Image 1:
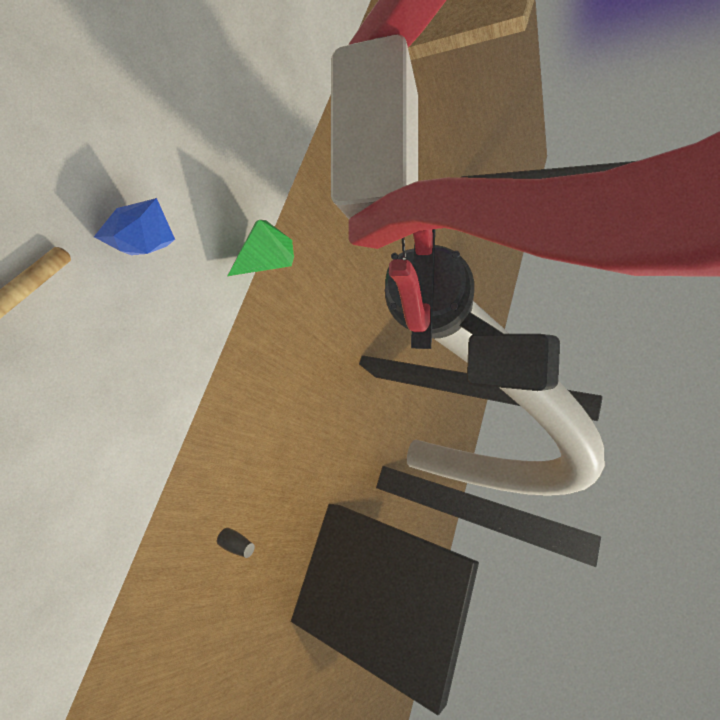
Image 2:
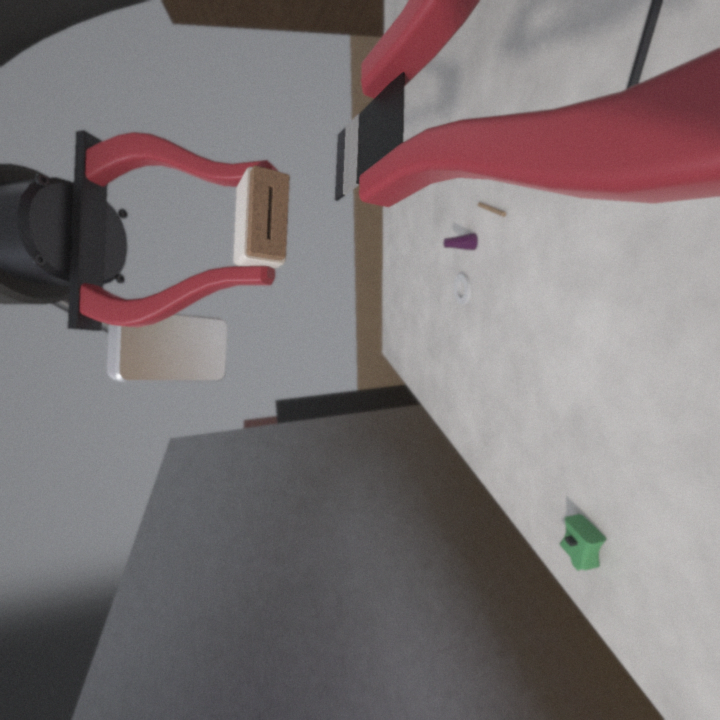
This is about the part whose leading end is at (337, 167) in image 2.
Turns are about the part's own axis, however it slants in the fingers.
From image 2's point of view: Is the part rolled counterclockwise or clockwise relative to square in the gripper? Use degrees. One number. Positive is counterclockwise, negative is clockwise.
-6
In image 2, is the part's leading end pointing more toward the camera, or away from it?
away
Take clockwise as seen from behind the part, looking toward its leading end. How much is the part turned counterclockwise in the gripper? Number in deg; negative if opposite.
-6
